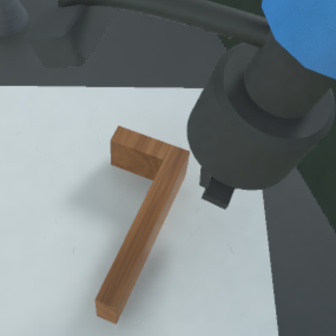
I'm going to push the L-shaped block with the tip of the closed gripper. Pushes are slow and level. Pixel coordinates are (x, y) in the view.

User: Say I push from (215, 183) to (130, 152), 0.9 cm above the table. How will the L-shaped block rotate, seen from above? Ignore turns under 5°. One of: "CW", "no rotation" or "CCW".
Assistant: CCW
